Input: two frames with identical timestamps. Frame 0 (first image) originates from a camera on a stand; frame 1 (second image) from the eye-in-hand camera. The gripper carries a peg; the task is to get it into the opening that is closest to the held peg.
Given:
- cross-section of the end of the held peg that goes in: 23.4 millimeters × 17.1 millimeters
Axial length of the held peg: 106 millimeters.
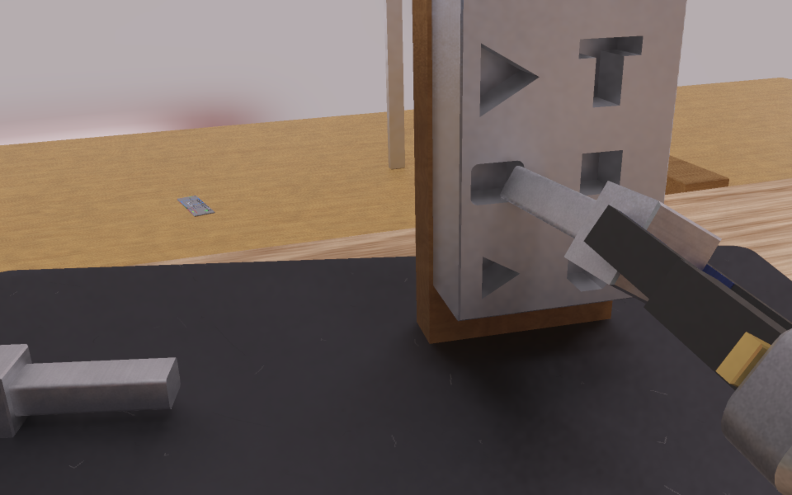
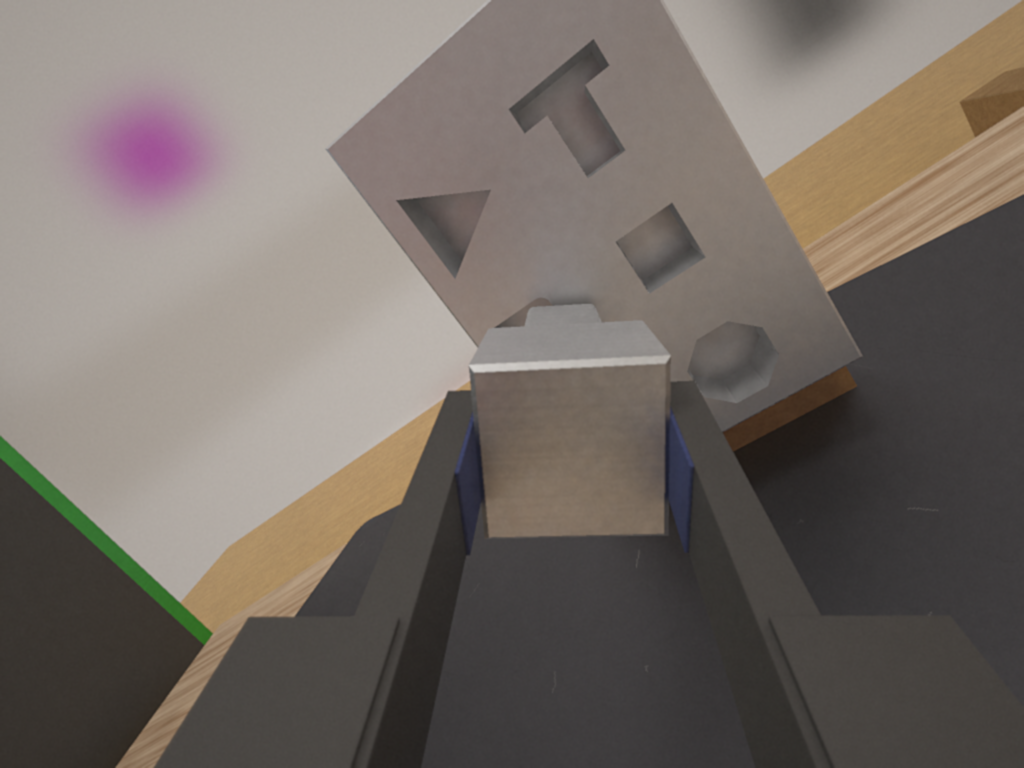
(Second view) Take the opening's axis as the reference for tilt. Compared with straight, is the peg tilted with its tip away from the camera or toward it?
It's tilted with its tip away from the camera.
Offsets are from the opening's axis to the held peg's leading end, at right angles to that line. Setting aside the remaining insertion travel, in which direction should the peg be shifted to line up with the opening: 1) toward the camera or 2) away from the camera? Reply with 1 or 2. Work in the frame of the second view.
2
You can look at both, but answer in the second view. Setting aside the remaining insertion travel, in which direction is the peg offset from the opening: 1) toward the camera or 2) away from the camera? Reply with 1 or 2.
1
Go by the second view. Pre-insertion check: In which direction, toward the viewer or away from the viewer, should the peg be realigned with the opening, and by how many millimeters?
Away from the viewer, 6 mm
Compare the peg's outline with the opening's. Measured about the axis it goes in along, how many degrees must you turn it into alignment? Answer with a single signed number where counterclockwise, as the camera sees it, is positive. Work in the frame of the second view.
+32 degrees
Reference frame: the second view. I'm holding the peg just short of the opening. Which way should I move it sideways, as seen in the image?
Left.
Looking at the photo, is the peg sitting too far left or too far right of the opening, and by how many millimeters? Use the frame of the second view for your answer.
Too far right, 11 mm
